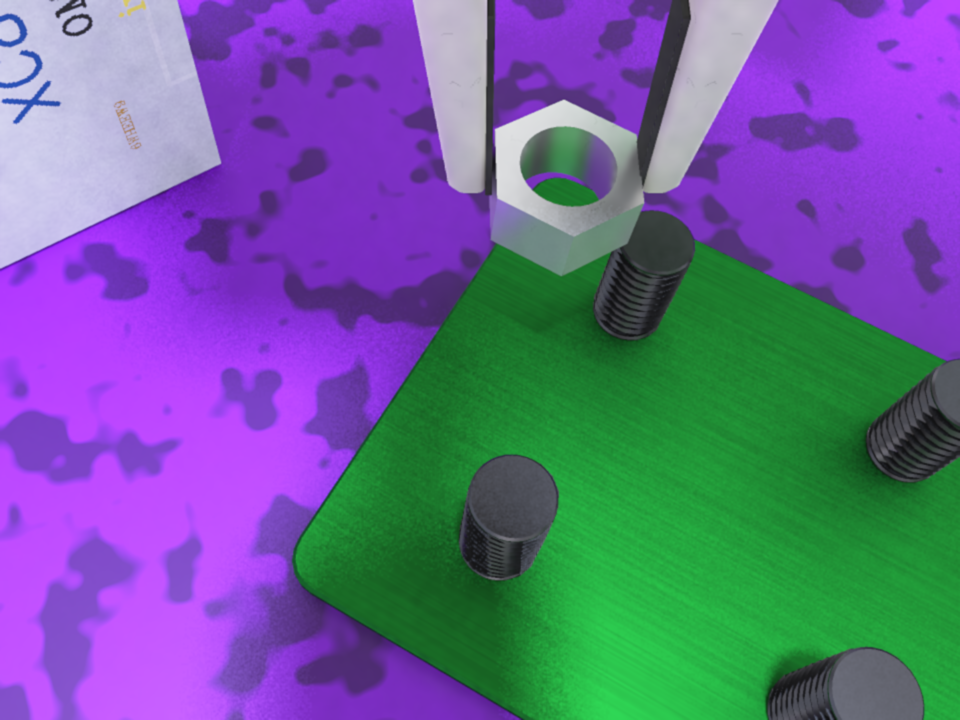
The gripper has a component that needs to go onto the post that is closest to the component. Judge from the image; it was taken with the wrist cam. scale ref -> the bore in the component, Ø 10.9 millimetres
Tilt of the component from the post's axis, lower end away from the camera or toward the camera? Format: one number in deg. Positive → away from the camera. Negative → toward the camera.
2
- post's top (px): (657, 240)
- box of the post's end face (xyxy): [619, 209, 695, 273]
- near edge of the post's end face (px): (648, 270)
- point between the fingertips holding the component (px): (562, 178)
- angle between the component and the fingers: 5°
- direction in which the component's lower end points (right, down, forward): [-0.08, 0.43, 0.90]
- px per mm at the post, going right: 8.2
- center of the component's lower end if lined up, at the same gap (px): (666, 219)
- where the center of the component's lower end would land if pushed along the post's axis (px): (551, 231)
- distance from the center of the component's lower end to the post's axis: 1.32 cm
